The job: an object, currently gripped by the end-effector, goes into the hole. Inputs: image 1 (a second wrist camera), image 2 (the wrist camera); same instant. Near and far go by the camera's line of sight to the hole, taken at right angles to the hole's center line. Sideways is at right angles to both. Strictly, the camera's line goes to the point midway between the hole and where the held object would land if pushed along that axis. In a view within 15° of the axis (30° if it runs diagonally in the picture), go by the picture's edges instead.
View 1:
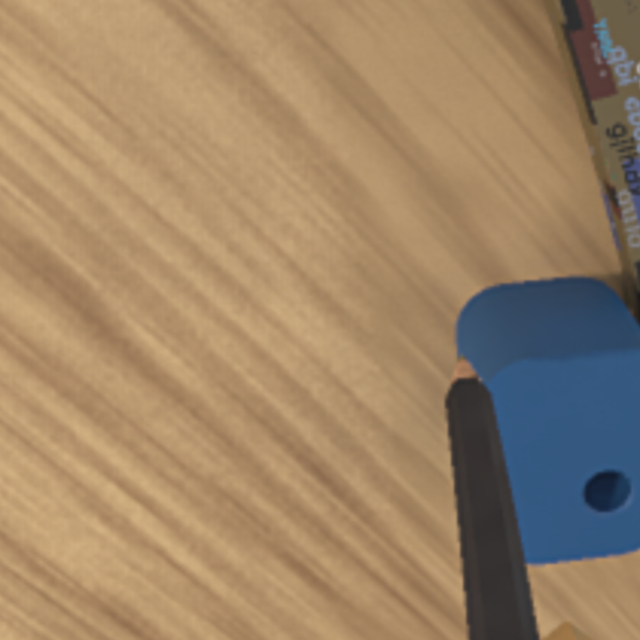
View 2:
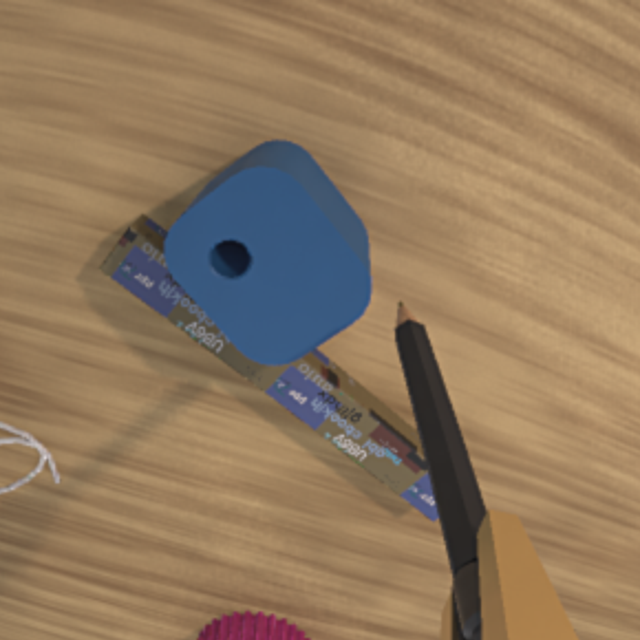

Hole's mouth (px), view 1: (607, 493)
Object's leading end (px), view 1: (461, 356)
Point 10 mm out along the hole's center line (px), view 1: (619, 520)
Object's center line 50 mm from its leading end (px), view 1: (482, 488)
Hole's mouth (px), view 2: (229, 259)
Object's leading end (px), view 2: (400, 302)
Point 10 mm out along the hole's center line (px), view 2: (223, 273)
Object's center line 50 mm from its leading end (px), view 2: (431, 406)
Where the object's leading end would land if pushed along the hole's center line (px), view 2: (400, 302)
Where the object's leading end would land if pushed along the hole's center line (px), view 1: (461, 356)

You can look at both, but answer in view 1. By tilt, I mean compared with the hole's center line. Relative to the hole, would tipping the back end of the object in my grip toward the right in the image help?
Yes

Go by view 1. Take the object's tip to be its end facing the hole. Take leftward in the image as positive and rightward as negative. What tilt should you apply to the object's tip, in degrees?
2°

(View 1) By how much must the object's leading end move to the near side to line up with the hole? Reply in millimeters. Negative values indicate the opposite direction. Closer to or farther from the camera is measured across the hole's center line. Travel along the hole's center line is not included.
-39.4

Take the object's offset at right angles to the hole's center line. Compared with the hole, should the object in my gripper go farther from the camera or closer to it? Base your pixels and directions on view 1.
It should go farther from the camera.

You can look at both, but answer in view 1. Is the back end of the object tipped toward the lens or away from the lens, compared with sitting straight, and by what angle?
Toward the lens, 3°

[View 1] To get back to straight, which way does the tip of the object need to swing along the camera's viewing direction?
Toward the camera

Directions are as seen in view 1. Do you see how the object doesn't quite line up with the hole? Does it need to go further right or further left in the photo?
It needs to go further right.

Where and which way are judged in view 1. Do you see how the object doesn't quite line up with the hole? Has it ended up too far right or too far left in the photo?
It's ended up too far left.

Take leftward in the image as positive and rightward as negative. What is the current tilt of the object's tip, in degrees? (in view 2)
4°

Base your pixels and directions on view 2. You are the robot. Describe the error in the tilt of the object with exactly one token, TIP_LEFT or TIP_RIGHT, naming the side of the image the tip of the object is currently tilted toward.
TIP_LEFT
